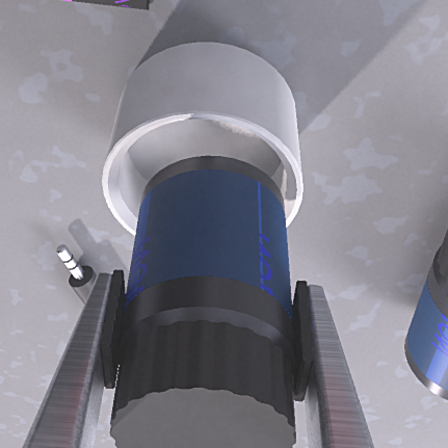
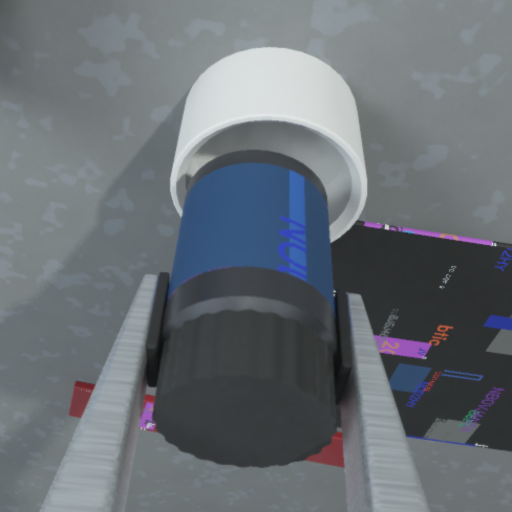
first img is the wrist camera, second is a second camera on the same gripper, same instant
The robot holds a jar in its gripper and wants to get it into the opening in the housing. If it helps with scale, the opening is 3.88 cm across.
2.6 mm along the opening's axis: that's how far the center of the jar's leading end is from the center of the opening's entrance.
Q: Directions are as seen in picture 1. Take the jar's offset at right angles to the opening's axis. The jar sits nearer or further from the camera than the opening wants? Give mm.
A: Further, 1 mm.
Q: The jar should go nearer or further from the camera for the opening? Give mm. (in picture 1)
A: Nearer, 1 mm.
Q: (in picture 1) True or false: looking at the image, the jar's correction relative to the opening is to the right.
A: False
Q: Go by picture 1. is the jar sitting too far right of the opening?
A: yes
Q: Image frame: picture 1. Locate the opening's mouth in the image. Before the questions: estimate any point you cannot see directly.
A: (201, 192)
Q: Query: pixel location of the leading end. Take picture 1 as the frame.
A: (212, 203)
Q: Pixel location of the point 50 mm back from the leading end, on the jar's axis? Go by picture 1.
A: (203, 414)
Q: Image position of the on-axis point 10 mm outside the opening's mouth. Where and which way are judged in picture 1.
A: (199, 224)
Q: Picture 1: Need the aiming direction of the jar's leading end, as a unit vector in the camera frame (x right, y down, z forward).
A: [0.06, -0.64, 0.76]
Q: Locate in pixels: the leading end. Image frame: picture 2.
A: (256, 198)
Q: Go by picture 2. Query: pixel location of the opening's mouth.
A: (267, 193)
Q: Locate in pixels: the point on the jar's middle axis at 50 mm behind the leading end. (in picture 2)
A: (244, 402)
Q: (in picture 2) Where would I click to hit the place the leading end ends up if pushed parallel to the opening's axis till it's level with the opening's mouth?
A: (256, 190)
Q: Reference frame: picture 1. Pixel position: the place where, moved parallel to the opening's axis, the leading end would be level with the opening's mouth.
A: (212, 195)
